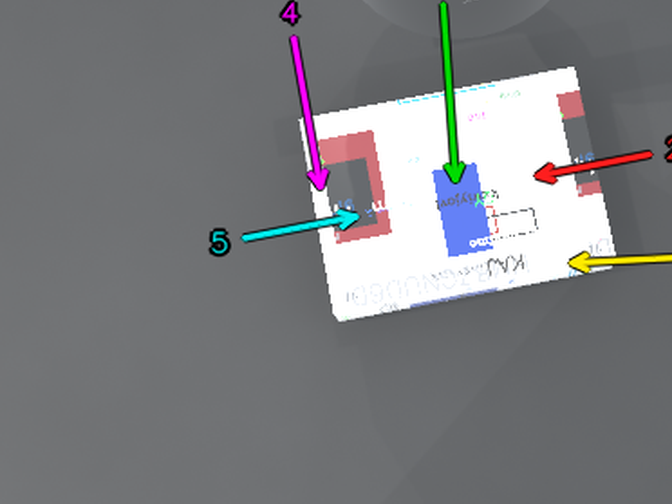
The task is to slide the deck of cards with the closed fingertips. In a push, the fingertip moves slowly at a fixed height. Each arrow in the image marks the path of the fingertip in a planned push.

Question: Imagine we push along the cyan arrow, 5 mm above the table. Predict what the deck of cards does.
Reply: It slides along with almost no turn.
